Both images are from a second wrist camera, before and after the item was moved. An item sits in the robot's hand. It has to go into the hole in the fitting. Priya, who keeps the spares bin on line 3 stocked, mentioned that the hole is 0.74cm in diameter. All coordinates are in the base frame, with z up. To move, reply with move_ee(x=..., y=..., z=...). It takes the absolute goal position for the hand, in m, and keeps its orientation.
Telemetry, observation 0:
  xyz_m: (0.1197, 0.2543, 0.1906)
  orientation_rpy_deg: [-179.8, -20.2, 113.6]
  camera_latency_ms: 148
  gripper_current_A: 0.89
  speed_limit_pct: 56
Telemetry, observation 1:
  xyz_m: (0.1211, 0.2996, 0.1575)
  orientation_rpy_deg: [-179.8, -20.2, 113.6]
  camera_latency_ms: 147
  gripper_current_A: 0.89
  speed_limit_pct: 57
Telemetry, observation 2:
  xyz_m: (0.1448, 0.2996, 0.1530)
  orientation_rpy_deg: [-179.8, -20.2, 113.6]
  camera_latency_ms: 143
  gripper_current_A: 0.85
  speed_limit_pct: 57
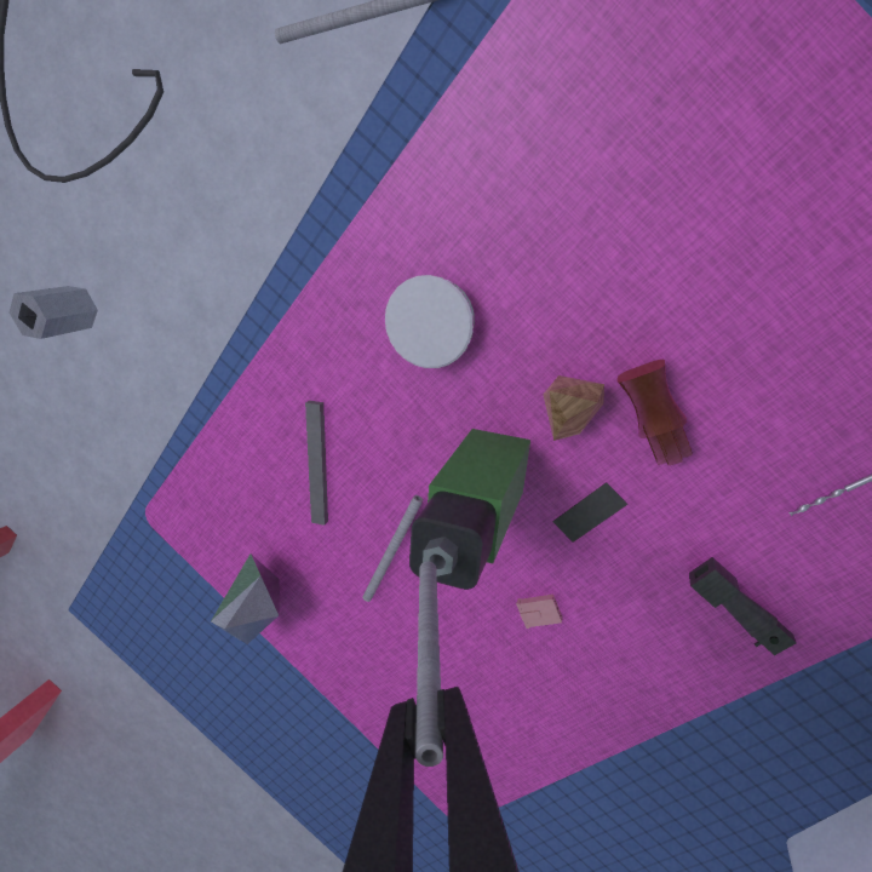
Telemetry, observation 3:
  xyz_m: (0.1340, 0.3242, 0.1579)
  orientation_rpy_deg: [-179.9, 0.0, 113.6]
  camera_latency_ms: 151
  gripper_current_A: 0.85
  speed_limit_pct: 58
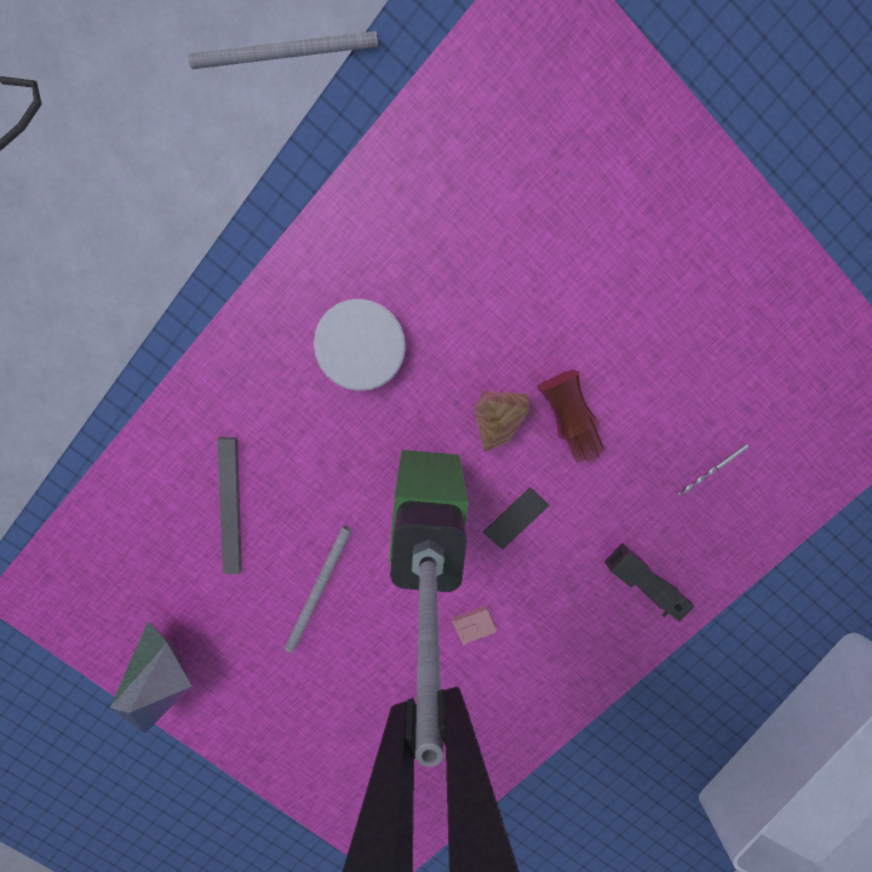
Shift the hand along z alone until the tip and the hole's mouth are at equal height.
move_ee(x=0.1340, y=0.3242, z=0.1459)

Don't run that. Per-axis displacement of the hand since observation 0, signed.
(0.0143, 0.0699, -0.0327)

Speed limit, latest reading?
58%
